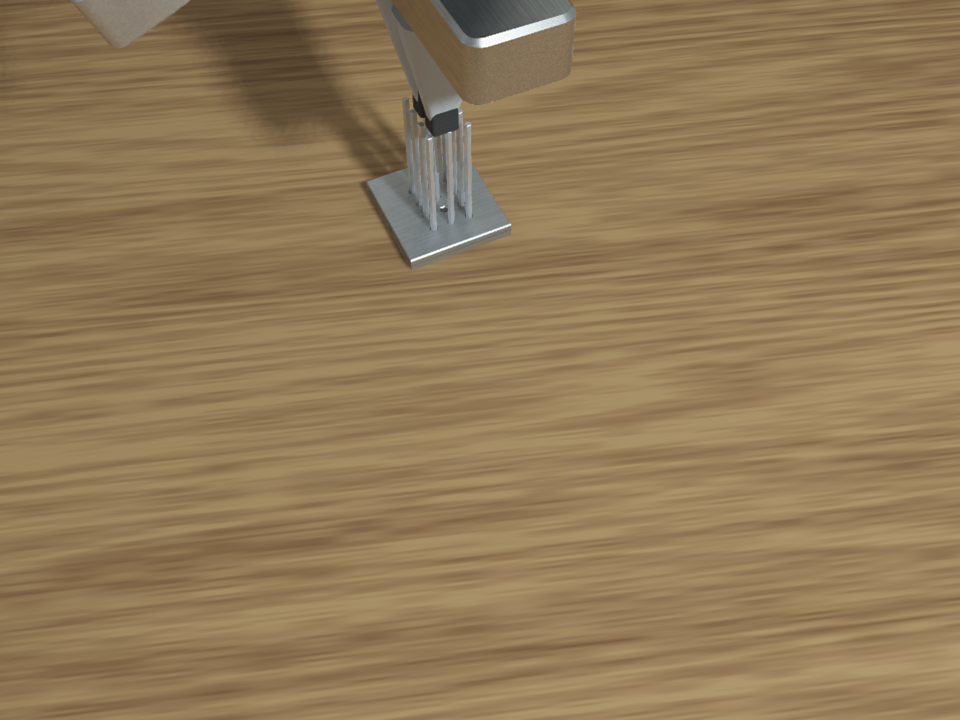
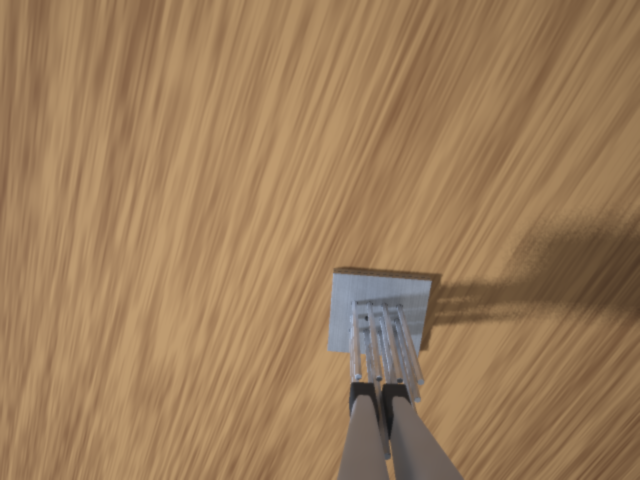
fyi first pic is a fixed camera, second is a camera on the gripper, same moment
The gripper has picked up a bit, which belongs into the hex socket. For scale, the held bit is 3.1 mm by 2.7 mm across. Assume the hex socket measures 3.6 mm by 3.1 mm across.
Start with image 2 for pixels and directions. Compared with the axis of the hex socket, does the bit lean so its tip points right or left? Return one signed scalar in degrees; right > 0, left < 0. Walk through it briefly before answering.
Tip at (371, 345)
50 mm back along its center line: (382, 426)
If it were straight, that would be at (381, 430)
The difference has a component of 1.7 px right
At about 2.81 px/mm, that's 1.7 / 2.81 = 0.6 mm
Its tail end leans asin(0.6 / 50) = 1° that way, so its tip points left
Answer: -1
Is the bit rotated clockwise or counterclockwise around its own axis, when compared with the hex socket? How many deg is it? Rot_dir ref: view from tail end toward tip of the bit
Can't tell exactly from this view: probably between 25° clockwise and 17° counterclockwise. A closer look or another angle would help.
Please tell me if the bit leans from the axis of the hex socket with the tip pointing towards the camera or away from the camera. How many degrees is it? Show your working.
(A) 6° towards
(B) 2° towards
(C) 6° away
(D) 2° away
Tip at (371, 345)
50 mm back along its center line: (382, 426)
If it were straight, that would be at (381, 430)
The difference has a component of 3.6 px towards the camera
At about 2.16 px/mm, that's 3.6 / 2.16 = 1.7 mm
Its tail end leans asin(1.7 / 50) = 2° that way, so its tip points away from the camera
Answer: D
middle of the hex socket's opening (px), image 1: (444, 209)
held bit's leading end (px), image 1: (440, 171)
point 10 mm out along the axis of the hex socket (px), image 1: (443, 195)
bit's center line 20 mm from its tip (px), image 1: (437, 139)
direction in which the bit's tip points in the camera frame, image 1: [0.04, 0.55, 0.84]
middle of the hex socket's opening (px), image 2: (367, 318)
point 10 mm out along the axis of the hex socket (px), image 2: (369, 328)
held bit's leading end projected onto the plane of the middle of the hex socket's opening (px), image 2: (368, 316)
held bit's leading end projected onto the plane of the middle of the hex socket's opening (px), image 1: (441, 210)
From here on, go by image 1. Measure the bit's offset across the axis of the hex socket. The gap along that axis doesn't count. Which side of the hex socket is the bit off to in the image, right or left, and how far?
Left, 1.1 mm
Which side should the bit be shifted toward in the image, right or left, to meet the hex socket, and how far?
Right, 1.1 mm
